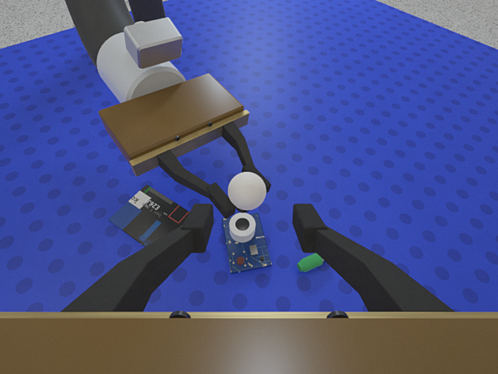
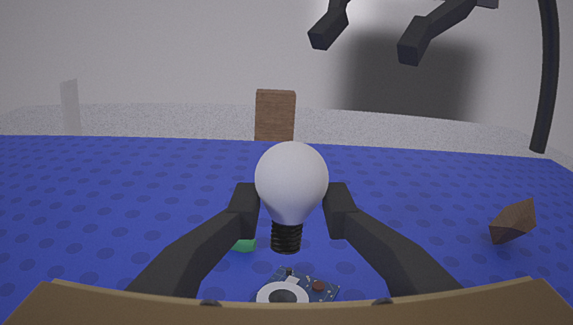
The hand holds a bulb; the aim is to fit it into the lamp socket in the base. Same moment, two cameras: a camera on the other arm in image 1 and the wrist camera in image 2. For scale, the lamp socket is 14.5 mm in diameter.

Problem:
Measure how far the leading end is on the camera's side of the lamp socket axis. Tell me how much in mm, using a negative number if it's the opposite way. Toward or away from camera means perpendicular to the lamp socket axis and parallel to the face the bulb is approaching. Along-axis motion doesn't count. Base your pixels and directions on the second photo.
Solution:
+1.0
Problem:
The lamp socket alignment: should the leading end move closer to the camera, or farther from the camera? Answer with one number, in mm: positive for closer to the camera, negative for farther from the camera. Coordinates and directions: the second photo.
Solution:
-1.0
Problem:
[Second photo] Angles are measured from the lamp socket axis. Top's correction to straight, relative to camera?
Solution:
10° toward the camera.
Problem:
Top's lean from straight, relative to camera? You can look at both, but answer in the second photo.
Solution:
10° away from the camera.
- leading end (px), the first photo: [243, 206]
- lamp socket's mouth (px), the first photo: [242, 224]
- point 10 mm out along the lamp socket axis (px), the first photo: [242, 219]
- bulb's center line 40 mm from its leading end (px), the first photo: [248, 186]
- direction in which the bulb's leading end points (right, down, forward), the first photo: [-0.12, 0.44, 0.89]
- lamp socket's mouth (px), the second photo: [282, 298]
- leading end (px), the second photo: [285, 248]
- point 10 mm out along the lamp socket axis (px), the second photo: [283, 284]
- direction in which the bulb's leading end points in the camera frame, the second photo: [-0.09, 0.98, 0.20]
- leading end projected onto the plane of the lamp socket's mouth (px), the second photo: [281, 300]
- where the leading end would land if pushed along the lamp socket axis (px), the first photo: [242, 222]
